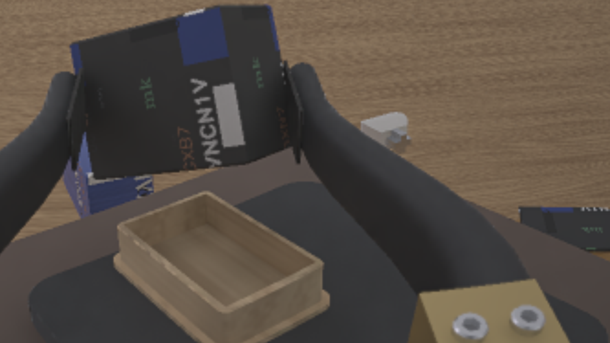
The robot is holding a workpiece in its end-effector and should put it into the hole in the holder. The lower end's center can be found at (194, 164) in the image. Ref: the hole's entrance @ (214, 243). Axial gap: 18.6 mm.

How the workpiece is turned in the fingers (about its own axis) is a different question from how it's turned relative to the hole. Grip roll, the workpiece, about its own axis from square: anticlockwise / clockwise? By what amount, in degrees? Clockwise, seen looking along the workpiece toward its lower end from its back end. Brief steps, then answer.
Across its lower end, its midline runs from (126, 171) to (271, 154)
Square in the fingers, that would run from (108, 179) to (280, 148)
So it's rolled about 34° clockwise
Answer: clockwise, 34°
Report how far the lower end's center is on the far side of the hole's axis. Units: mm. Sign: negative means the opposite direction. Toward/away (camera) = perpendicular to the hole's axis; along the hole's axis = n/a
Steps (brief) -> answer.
Lower end at (194, 164), hole at (214, 243)
Gap along the axis ≈ 18.6 mm
Pushed straight in, it lands at (198, 231)
Its miss has a component of 12.5 px further from the camera
Scale that way ≈ 2.18 px/mm
Offset = 12.5 / 2.18 = 5.7 mm
Answer: 5.7
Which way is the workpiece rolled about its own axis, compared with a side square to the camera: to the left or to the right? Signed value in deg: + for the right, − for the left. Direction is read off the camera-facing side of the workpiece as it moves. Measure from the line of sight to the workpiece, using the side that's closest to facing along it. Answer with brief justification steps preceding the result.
Across its lower end, its midline runs from (126, 171) to (271, 154)
Square to the camera, that would run from (108, 179) to (280, 148)
So it's rolled about 34° to the left
Answer: -34
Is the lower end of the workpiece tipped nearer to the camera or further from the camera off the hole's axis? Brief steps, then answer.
If it were straight, the workpiece would be seen about 64° from end-on
It's seen about 84° from end-on
Its back end leans 84 - 64 = 20° further from the camera, so its lower end points nearer to the camera
Answer: nearer
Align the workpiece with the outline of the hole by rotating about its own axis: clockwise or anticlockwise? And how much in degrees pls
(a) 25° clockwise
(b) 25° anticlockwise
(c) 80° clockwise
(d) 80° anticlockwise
a
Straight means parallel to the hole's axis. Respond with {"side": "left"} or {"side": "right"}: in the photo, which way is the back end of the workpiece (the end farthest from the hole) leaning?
{"side": "left"}
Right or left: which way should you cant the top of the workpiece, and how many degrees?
Right, 7 degrees
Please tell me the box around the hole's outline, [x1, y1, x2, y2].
[123, 193, 316, 306]
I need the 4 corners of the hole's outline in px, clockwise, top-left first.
(123, 224), (205, 193), (316, 262), (225, 306)
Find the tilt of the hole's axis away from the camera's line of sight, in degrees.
57°
